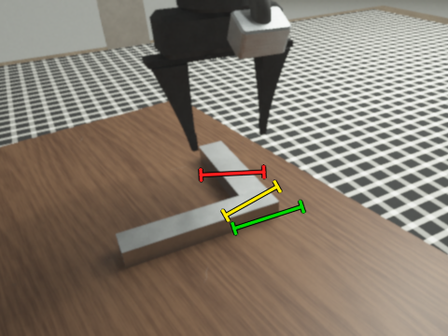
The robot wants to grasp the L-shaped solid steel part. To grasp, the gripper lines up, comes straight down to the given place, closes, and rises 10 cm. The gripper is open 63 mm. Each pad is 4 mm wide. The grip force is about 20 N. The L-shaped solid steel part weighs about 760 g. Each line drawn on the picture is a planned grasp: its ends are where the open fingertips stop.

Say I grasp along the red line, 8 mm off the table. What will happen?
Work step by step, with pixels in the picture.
Open fingertips: (200, 174) and (263, 171)
Way in: clear.
The fingers overlap it by 8 mm from their tips.
Width at the pads: 29 mm
Once gripped, the pads press on it about 25° from head-on.
Weight: about 760 g
Center of mass: (216, 198), 46 mm horizontally from the middle of where it's gripped
That's more twist than the pads can resist.
Answer: It swings in the fingers, since they grip too far from its center of mass.
